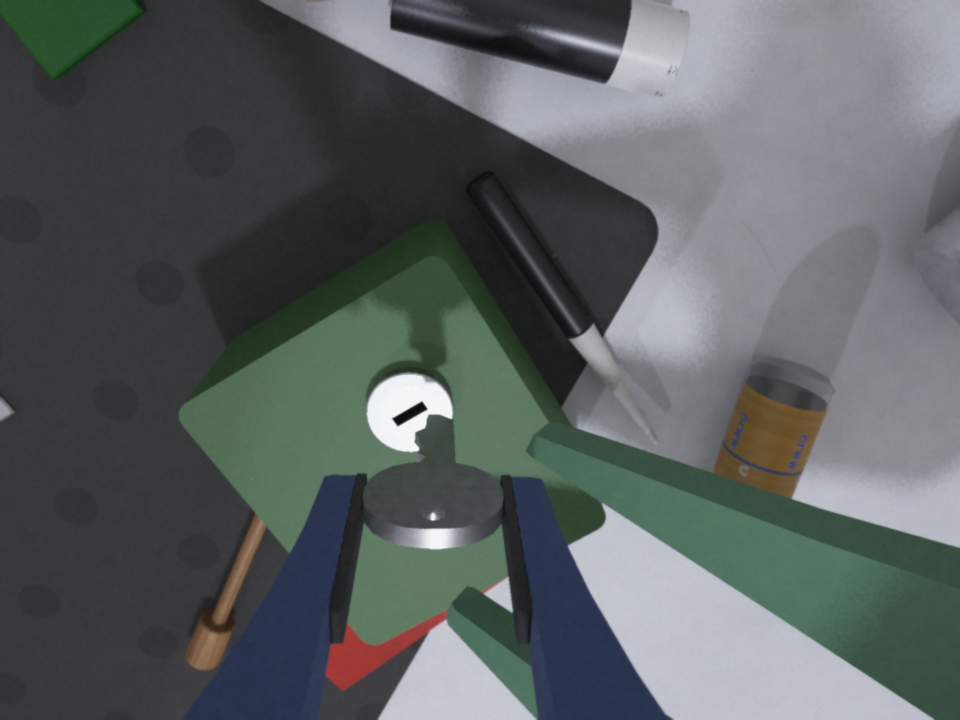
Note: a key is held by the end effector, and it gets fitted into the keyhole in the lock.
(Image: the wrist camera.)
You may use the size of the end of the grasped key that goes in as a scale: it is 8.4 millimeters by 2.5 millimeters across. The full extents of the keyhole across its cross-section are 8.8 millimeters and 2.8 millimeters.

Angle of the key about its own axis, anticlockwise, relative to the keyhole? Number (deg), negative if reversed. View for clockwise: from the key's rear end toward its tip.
-33

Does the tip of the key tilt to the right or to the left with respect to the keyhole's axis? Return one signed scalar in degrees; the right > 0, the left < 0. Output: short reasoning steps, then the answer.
Tip at [434, 419]
30 mm back along its center line: [433, 482]
If it were straight, that would be at [432, 487]
The difference has a component of 0.8 px to the right
At about 5.39 px/mm, that's 0.8 / 5.39 = 0.1 mm
Its rear end leans asin(0.1 / 30) = 0° that way
Answer: 0

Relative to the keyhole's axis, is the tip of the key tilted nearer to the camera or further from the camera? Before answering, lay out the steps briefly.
Tip at [434, 419]
30 mm back along its center line: [433, 482]
If it were straight, that would be at [432, 487]
The difference has a component of 5.0 px nearer to the camera
At about 4.73 px/mm, that's 5.0 / 4.73 = 1.1 mm
Its rear end leans asin(1.1 / 30) = 2° that way, so its tip points further from the camera
Answer: Further

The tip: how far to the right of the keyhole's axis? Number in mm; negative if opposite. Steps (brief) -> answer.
Tip at [434, 419], keyhole at [409, 413]
Gap along the axis ≈ 10.5 mm
Pushed straight in, it lands at [434, 399]
Its miss has a component of 23.7 px to the right
Scale that way ≈ 4.27 px/mm
Offset = 23.7 / 4.27 = 5.6 mm
Answer: 5.6

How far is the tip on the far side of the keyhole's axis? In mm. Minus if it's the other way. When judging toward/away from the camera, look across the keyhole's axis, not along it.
-3.9

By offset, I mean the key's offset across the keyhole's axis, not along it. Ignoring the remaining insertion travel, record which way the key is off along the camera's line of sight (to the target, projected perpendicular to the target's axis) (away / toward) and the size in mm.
Toward, 3.9 mm

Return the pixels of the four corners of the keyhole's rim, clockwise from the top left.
[390, 418], [422, 400], [428, 409], [397, 427]

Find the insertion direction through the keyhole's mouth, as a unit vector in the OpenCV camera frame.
[-0.05, -0.36, 0.93]

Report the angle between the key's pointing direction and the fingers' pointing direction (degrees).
3°

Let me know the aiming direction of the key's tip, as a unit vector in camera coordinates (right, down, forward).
[-0.05, -0.32, 0.94]

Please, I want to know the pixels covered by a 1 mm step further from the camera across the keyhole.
3.9

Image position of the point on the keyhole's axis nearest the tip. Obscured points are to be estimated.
[408, 433]
